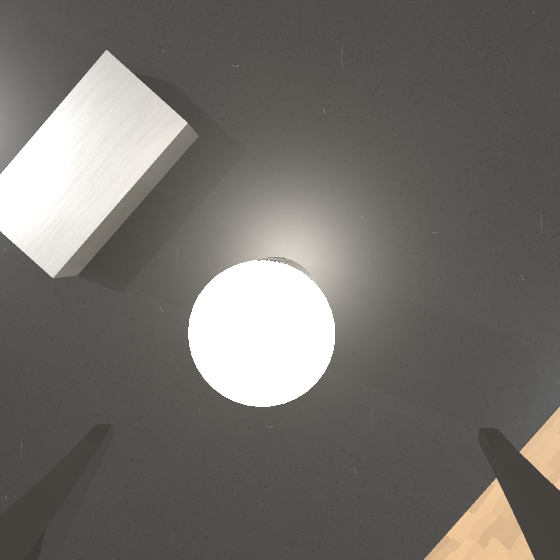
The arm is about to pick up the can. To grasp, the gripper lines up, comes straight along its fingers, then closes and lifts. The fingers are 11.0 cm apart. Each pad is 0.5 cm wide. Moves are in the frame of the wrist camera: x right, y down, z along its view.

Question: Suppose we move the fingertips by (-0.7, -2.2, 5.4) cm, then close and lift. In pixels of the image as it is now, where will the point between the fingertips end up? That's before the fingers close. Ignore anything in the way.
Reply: (274, 338)

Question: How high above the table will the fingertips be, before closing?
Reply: 11.2 cm

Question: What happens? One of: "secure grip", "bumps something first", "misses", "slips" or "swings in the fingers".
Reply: secure grip

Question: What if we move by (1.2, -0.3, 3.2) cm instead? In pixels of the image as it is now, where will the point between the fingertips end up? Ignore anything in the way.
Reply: (326, 398)

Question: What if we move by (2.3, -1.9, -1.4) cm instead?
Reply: (377, 375)

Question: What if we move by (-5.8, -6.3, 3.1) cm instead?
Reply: (130, 232)

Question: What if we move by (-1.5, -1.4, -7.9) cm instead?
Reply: (212, 481)

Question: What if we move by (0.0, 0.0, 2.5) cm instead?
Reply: (292, 412)

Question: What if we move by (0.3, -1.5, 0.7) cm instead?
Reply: (303, 377)

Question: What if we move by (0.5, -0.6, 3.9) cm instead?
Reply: (304, 385)

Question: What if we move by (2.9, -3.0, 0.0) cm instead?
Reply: (391, 331)
